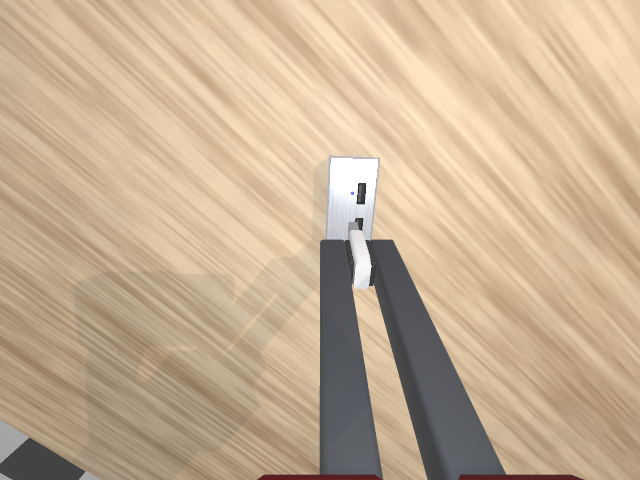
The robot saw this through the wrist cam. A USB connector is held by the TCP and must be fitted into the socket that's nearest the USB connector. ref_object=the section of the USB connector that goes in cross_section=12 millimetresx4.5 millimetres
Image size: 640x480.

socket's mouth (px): [358, 227]
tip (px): [352, 231]
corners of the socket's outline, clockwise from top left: [355, 217], [363, 218], [361, 238], [353, 237]
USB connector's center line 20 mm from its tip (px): [356, 251]
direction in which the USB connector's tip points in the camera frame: [0.00, -0.51, 0.86]
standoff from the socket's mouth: 12.7 mm
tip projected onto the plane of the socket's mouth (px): [351, 225]
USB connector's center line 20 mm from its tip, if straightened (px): [353, 243]
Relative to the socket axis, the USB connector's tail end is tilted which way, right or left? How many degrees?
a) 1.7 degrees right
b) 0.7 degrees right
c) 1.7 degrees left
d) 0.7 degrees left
a
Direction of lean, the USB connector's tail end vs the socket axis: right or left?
right
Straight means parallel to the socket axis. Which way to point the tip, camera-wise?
Away from the camera.
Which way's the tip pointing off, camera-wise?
Toward the camera.
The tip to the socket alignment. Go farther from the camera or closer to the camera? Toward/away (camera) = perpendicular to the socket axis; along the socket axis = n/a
farther
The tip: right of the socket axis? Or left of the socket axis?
left
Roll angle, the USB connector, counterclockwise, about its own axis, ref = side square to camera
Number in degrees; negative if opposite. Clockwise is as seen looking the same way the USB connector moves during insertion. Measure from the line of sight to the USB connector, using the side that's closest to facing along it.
-14.7
